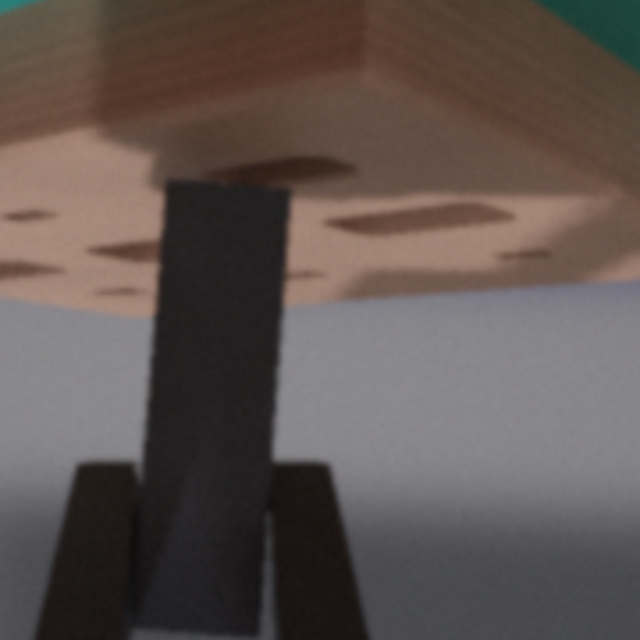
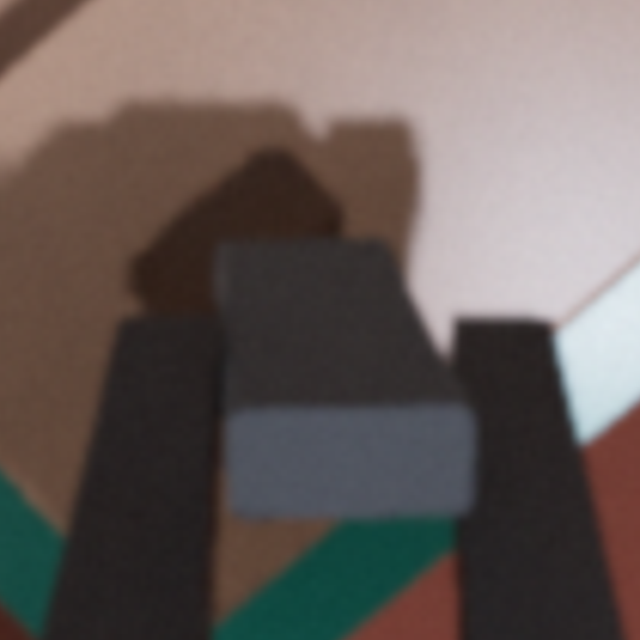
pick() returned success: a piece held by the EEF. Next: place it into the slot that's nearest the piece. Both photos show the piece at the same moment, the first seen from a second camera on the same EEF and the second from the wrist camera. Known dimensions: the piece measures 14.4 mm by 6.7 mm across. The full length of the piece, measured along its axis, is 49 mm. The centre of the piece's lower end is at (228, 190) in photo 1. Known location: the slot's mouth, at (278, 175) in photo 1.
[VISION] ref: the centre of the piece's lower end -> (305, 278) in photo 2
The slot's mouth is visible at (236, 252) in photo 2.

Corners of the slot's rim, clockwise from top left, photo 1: (190, 176), (315, 154), (368, 173), (245, 193)
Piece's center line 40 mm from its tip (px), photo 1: (200, 543)
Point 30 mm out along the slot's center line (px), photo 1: (271, 435)
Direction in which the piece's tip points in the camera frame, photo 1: [0.08, -0.99, 0.10]
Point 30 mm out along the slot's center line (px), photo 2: (225, 334)
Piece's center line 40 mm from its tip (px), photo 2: (340, 416)
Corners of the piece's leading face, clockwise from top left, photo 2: (217, 240), (392, 237), (392, 316), (218, 319)
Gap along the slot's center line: 2 mm
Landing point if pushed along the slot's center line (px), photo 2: (305, 273)
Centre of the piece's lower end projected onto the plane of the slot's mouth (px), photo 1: (229, 169)

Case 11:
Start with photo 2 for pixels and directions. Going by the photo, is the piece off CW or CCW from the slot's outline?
It's off 41° CW.

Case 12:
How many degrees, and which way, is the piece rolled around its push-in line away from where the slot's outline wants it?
41° clockwise.

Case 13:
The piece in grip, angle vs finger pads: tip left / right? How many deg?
Left, 4°

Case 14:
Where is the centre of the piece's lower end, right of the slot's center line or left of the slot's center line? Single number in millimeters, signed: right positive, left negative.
6

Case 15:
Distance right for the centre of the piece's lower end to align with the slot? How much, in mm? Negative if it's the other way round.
-6

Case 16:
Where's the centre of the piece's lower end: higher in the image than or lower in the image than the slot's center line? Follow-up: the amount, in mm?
Lower, 2 mm

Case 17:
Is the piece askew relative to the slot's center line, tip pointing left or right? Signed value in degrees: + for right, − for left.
-3

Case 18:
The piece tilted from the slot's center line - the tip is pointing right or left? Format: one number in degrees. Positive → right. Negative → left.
-3

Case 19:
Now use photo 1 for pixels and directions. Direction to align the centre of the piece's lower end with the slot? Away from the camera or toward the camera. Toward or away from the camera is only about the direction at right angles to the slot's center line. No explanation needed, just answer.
Away

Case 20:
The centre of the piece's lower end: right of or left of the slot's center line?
Left

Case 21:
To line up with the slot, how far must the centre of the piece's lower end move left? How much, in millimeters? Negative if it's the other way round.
-6

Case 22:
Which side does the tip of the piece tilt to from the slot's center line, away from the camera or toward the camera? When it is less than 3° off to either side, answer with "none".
none
